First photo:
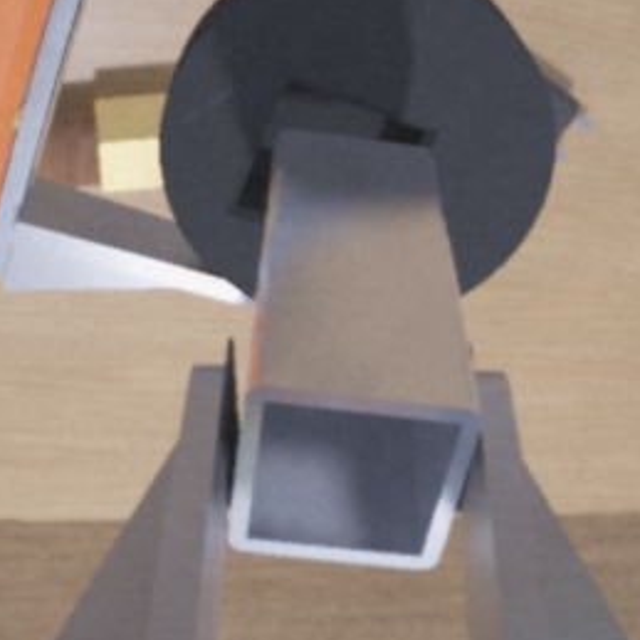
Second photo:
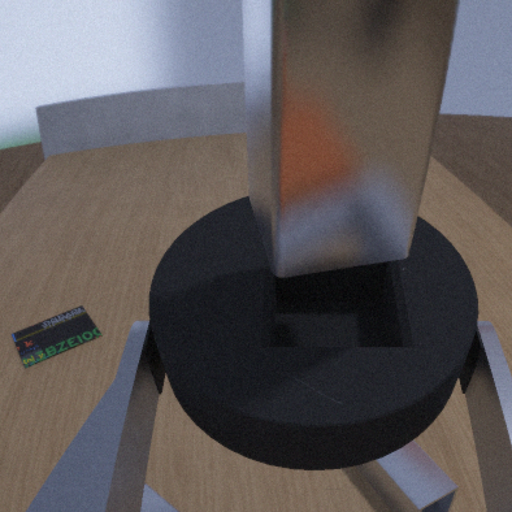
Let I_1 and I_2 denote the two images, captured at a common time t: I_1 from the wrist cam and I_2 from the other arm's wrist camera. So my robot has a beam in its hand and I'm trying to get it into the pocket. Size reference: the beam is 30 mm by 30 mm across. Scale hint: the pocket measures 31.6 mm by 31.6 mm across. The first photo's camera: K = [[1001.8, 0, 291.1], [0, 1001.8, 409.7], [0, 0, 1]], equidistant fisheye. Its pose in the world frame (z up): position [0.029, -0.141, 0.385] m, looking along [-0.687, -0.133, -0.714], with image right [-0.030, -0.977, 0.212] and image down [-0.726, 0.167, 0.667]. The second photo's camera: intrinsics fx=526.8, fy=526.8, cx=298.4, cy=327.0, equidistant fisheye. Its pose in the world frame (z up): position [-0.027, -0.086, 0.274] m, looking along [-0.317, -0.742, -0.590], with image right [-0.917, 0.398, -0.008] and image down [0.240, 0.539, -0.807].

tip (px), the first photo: [344, 206]
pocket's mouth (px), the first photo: [329, 171]
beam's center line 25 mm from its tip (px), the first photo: [345, 274]
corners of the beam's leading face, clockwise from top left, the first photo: [276, 127], [434, 148], [405, 280], [259, 262]
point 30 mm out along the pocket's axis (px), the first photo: [334, 238]
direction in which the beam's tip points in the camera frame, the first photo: [0.03, -0.64, 0.77]
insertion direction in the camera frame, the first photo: [0.00, -0.62, 0.78]
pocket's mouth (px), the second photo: [334, 292]
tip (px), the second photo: [325, 222]
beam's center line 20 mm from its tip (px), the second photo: [331, 146]
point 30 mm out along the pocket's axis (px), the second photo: [341, 194]
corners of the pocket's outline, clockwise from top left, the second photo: [273, 251], [389, 252], [404, 341], [269, 341]
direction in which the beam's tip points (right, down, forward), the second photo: [-0.03, 0.63, 0.77]
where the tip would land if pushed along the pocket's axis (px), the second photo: [322, 289]
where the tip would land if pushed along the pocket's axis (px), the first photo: [340, 161]

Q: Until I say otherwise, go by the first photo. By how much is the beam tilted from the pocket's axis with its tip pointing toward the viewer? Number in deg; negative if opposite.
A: 1

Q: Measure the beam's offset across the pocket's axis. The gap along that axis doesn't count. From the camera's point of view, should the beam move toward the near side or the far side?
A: Toward the far side.

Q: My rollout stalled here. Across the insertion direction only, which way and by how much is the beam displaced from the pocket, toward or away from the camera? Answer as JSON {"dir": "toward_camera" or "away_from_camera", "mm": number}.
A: {"dir": "toward_camera", "mm": 2.2}

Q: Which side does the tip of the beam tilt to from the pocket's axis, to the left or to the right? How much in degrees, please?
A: 2° right

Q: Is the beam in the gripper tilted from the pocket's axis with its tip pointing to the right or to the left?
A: right

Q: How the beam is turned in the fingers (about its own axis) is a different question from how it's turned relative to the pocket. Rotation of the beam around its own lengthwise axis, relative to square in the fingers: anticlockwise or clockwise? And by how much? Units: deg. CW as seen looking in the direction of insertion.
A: 7° clockwise

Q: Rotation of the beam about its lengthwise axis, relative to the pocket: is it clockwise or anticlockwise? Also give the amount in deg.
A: 14° anticlockwise

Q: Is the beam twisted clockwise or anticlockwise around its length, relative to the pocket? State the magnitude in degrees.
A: 14° anticlockwise

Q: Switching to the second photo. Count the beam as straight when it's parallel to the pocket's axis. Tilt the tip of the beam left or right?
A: Right
